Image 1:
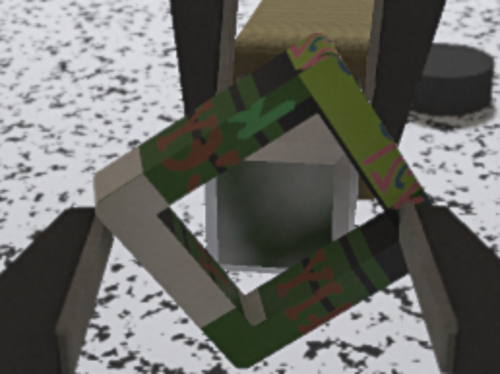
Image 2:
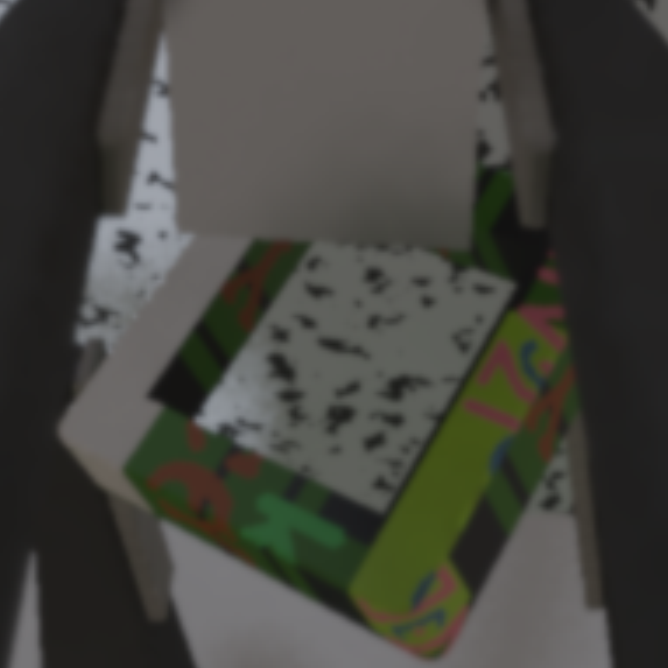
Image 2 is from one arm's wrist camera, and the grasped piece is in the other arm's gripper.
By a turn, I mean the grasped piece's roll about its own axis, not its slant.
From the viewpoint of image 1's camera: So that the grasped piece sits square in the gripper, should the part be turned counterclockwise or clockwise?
Clockwise
